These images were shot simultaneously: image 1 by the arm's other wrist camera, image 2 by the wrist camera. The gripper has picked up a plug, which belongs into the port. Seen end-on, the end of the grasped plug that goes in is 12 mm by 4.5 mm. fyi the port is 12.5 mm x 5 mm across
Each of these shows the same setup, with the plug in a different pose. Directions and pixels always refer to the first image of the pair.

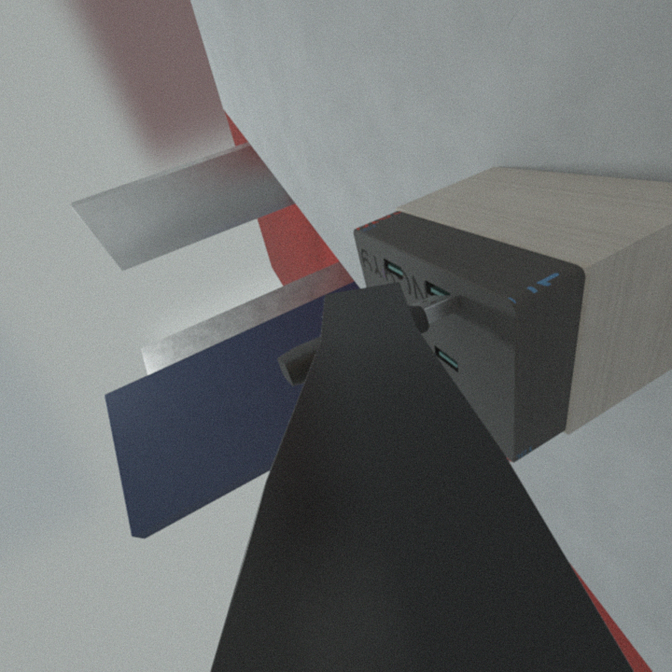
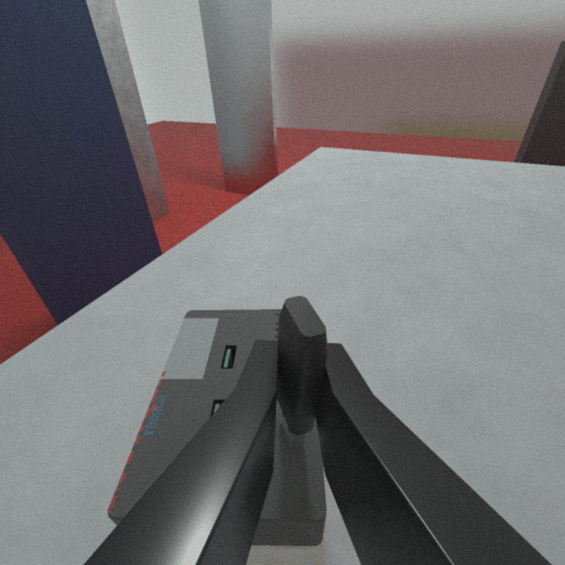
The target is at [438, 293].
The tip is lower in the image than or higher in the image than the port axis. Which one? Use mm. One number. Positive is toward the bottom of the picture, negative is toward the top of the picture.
+3.6

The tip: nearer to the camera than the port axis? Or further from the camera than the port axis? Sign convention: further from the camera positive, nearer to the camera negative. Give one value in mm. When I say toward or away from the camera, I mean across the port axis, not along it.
-4.1

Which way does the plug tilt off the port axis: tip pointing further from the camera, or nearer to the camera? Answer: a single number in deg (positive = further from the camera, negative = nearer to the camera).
+3

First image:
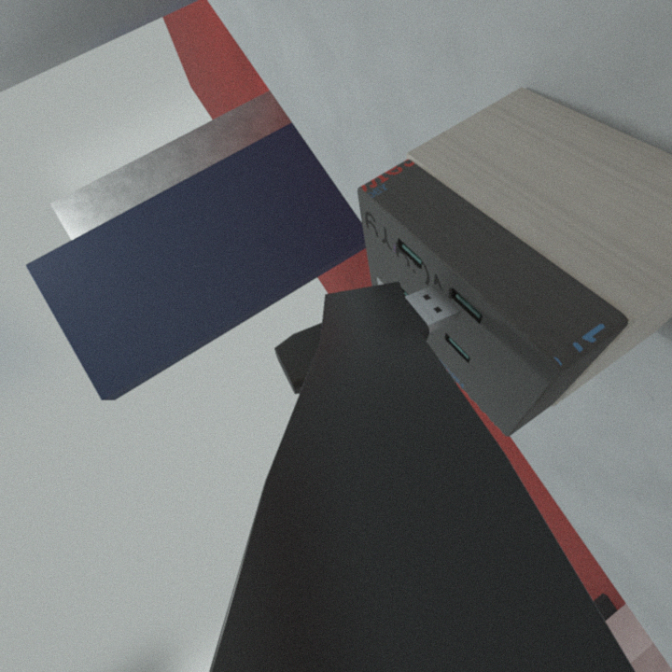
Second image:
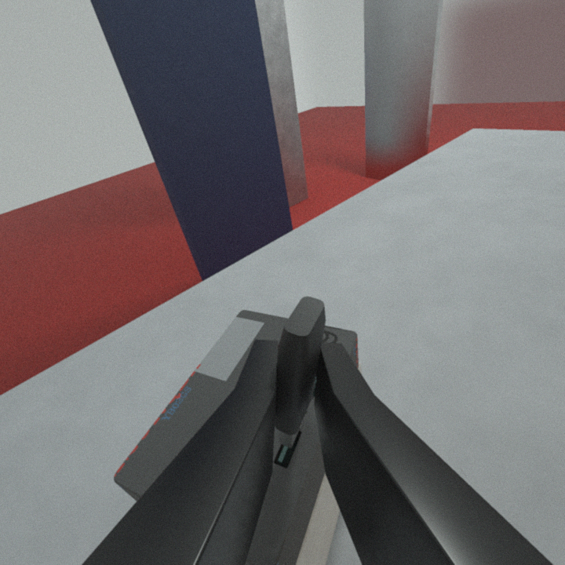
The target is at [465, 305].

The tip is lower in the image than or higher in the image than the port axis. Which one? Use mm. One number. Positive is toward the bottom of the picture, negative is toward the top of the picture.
-4.0

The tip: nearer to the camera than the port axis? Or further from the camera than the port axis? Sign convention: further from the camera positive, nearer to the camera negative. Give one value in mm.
+1.9

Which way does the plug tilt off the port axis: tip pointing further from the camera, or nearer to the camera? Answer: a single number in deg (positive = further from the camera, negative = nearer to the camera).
+8

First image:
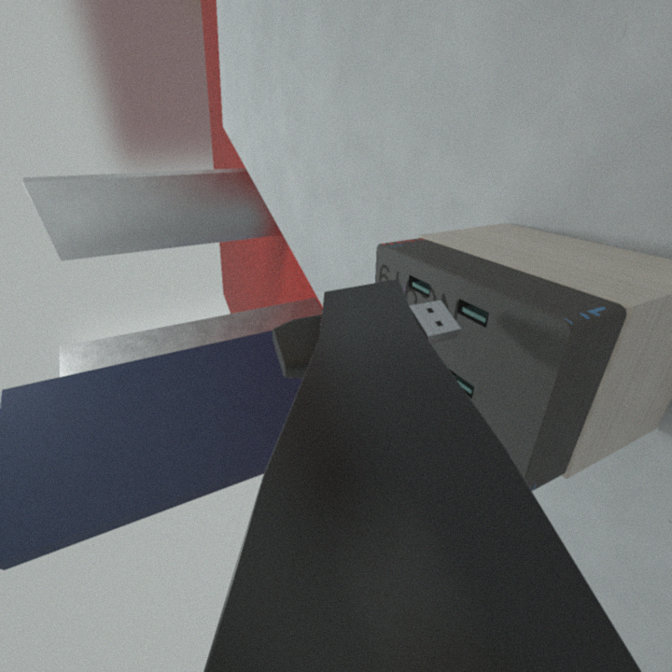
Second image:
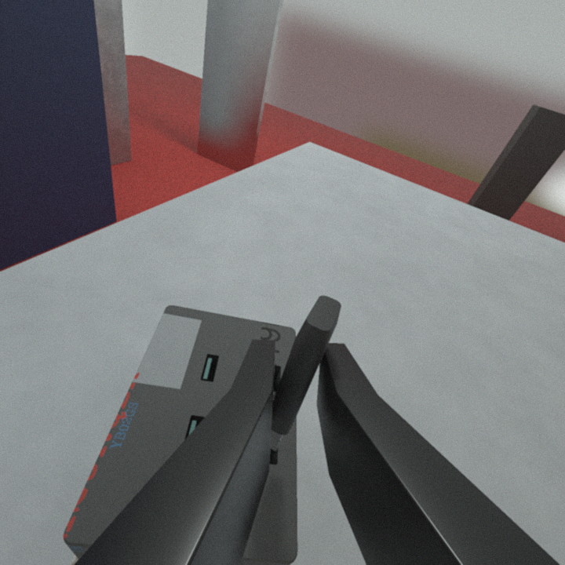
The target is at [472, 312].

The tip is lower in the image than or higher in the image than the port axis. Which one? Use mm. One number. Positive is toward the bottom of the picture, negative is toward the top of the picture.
0.0

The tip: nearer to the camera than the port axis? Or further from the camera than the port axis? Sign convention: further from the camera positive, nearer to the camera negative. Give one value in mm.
+0.1

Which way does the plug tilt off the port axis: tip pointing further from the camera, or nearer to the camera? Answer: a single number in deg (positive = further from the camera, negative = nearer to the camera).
-5

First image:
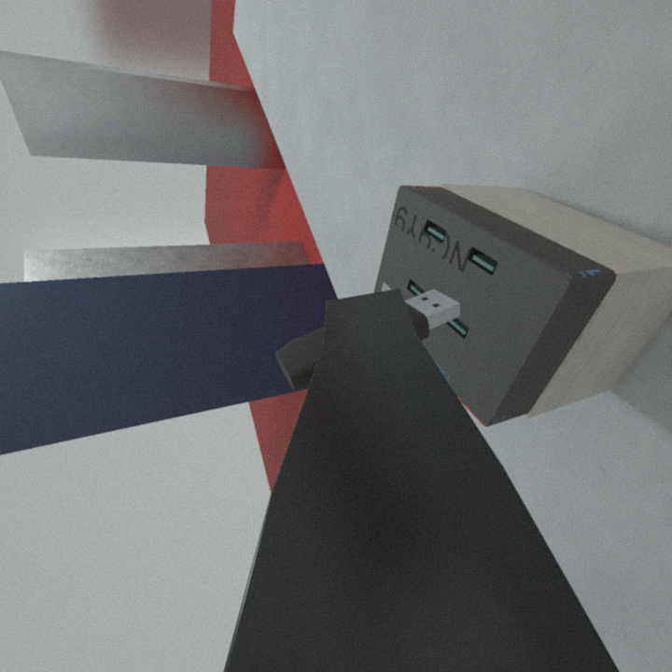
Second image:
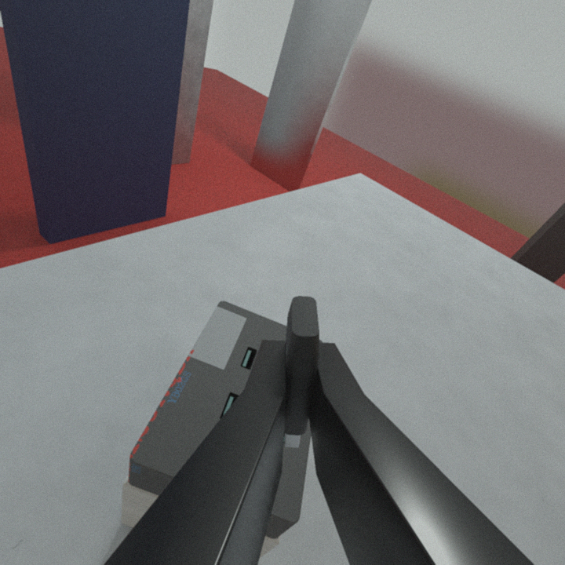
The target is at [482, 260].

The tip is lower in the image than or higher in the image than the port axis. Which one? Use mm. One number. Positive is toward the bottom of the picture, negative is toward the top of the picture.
+11.7

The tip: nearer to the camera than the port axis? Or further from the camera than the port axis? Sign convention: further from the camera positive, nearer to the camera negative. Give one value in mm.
-8.1

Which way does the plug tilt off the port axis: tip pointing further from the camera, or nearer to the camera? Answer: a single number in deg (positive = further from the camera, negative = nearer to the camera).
-8
